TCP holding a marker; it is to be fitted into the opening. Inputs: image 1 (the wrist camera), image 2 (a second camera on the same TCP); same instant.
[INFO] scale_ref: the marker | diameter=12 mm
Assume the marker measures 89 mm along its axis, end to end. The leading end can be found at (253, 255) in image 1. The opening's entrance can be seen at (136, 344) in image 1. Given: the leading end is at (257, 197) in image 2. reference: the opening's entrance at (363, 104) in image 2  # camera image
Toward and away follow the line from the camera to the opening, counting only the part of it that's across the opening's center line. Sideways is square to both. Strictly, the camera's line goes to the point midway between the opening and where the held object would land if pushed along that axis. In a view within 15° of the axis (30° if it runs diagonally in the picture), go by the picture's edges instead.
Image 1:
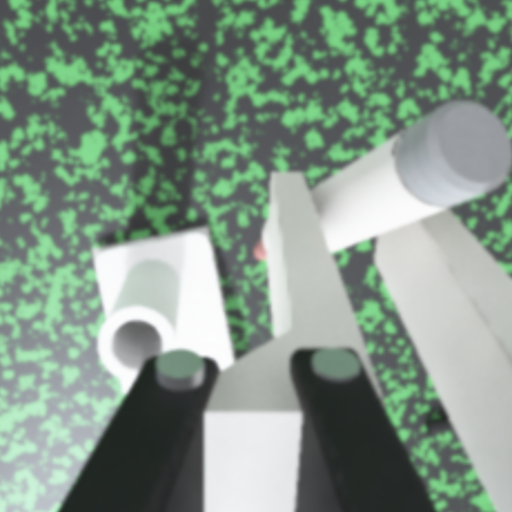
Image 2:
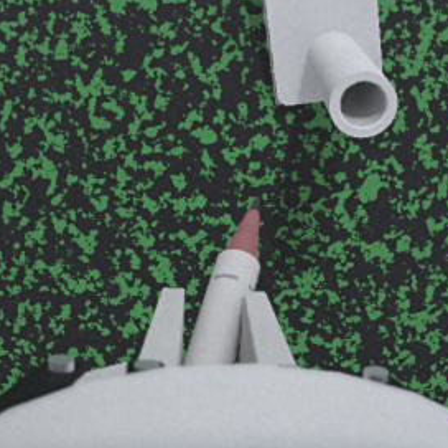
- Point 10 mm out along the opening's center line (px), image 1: (133, 358)
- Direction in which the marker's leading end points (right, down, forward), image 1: [-0.23, 0.23, 0.95]
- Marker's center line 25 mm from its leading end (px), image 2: (238, 262)
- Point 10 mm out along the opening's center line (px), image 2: (370, 115)
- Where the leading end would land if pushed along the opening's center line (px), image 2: (256, 182)
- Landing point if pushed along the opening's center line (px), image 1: (250, 246)
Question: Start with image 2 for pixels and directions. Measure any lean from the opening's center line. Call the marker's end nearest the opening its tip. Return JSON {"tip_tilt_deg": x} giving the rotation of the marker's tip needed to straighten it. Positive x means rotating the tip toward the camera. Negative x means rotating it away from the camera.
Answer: {"tip_tilt_deg": -15}
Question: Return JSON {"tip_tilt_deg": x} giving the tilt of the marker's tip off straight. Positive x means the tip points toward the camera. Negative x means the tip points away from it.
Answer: {"tip_tilt_deg": 15}
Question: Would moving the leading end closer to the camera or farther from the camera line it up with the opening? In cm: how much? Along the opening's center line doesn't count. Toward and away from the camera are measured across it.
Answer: 1.27 cm closer
